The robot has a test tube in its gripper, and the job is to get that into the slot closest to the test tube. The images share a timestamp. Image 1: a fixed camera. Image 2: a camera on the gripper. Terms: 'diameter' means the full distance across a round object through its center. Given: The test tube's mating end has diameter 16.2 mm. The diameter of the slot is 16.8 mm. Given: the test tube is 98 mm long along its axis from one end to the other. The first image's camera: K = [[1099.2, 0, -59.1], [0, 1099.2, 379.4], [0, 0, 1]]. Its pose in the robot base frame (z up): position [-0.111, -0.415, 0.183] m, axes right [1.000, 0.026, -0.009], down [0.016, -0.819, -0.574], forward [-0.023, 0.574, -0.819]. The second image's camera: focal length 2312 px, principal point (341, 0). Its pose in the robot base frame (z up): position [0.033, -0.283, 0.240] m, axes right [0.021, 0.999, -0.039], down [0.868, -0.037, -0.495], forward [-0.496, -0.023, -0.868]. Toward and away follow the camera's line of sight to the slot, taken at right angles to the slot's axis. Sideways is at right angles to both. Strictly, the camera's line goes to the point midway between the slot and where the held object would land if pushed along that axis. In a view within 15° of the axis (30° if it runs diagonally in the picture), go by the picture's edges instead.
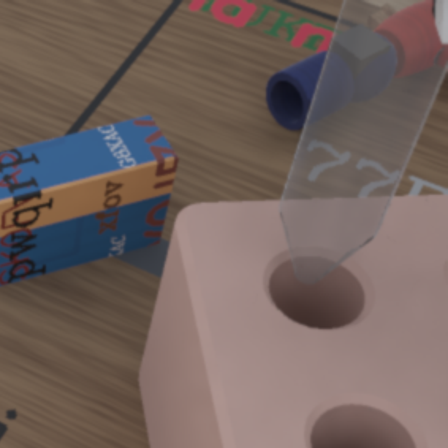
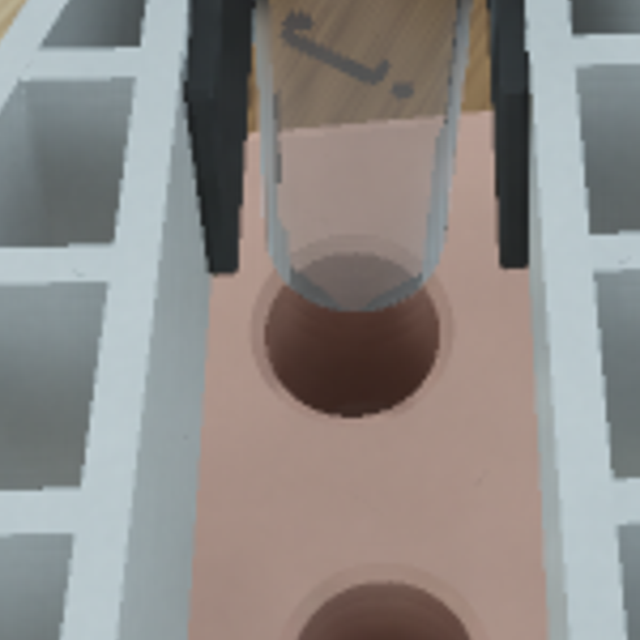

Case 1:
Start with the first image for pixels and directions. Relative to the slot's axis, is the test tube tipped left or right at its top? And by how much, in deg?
1.3° left
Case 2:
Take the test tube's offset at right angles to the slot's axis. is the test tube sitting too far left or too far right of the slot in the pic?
too far left
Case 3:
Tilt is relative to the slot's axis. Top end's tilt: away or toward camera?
away
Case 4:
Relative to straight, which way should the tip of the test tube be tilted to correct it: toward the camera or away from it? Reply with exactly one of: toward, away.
away
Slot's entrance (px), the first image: (318, 287)
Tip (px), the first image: (307, 275)
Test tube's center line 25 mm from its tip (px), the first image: (347, 166)
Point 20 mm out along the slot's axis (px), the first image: (352, 207)
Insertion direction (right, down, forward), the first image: [0.01, 0.57, 0.82]
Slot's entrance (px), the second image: (351, 328)
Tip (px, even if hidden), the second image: (353, 291)
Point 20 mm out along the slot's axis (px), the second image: (343, 243)
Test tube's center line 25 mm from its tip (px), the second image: (356, 177)
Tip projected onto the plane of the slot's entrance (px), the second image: (354, 302)
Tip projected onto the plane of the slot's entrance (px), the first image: (303, 285)
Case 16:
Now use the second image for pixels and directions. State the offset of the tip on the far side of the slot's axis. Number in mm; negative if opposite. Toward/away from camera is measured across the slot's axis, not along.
2.7
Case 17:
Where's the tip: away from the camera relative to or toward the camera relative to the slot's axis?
Away
